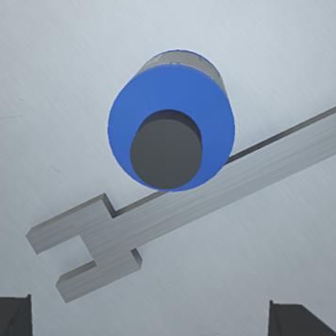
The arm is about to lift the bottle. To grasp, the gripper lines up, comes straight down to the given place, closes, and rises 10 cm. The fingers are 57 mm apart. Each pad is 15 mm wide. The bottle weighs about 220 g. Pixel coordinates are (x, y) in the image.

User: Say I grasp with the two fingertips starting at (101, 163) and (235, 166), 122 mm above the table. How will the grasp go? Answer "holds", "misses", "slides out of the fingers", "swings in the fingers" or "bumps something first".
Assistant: holds
